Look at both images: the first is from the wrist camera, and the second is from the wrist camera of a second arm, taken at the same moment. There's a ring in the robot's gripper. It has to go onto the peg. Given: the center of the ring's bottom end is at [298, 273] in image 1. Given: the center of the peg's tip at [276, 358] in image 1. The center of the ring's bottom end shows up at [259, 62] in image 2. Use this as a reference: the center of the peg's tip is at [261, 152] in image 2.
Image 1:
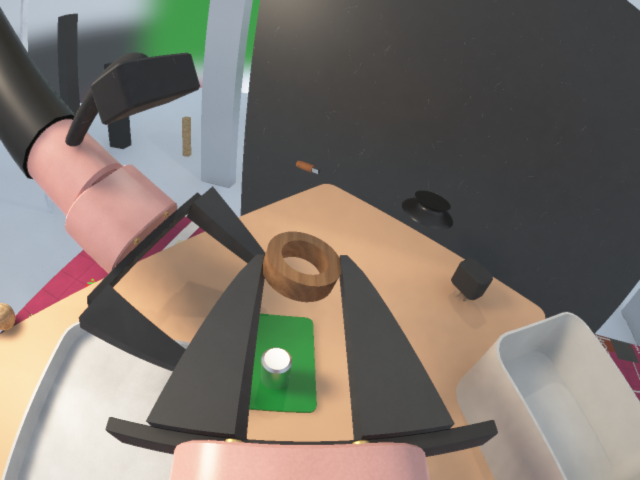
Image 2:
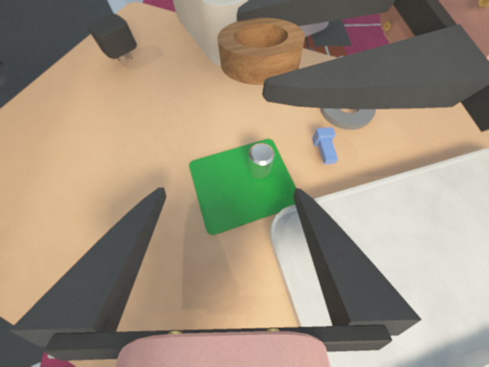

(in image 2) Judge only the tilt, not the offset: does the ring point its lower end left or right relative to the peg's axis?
right
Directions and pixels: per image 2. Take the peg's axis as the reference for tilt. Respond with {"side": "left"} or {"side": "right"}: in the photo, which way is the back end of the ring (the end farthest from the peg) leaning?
{"side": "left"}
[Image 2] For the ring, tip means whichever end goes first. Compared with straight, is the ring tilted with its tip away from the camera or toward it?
It's tilted with its tip toward the camera.
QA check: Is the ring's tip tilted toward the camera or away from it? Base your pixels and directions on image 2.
The tip is tilted 9° toward the camera.
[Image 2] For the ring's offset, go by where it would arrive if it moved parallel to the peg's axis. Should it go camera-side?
Yes.
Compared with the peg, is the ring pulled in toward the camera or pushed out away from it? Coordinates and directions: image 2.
Pushed out
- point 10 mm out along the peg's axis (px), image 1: [277, 350]
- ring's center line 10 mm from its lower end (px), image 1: [304, 259]
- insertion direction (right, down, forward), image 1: [-0.17, 0.78, 0.61]
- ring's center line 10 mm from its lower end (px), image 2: [260, 39]
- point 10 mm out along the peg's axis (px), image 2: [262, 145]
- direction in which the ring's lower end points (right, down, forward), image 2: [0.03, 0.55, 0.84]
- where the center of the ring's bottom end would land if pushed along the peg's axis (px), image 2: [253, 148]
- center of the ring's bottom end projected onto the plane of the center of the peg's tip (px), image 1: [285, 352]
